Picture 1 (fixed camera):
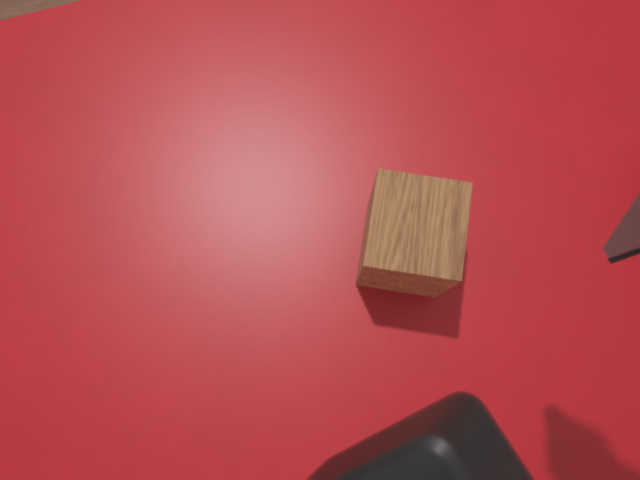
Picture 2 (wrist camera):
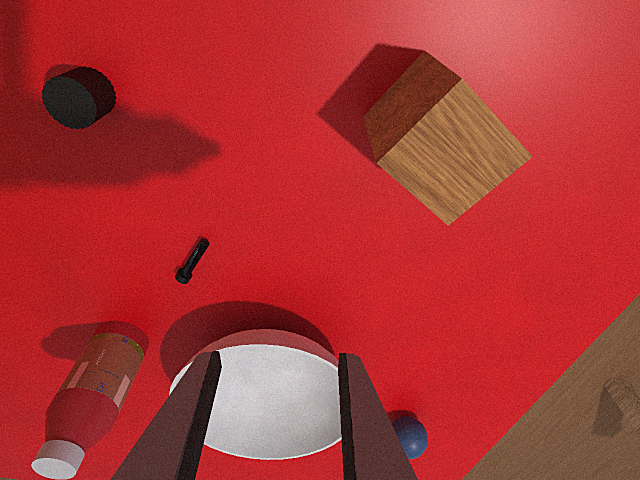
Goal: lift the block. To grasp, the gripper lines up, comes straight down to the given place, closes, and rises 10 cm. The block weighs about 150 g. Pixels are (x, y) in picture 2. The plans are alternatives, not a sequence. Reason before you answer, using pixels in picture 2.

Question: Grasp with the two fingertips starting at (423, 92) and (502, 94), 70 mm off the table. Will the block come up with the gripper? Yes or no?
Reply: Way in: clear.
The fingers overlap it by 8 mm from their tips.
They meet a corner or a slope.
That's too steep for friction to hold.
Answer: No

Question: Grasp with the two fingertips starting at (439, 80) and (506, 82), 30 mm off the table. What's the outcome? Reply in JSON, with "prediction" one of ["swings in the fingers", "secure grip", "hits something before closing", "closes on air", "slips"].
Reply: Way in: a finger hits the block at (458, 110).
Answer: {"prediction": "hits something before closing"}
